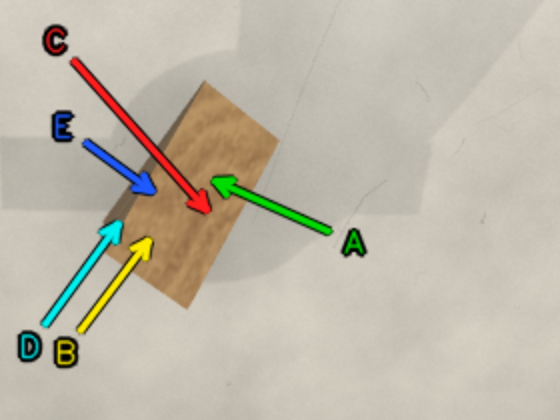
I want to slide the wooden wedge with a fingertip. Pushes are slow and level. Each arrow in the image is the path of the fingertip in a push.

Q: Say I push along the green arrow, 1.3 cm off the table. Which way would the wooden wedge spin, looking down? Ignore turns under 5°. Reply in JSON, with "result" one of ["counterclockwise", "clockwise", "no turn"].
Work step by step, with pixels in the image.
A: The push goes from [328, 231] to [215, 180].
In the image, it goes mostly left.
The center of mass is at [178, 209].
The push's line passes above the center of mass.
Pushing left, above the center of mass, turns it counterclockwise.
Answer: {"result": "counterclockwise"}
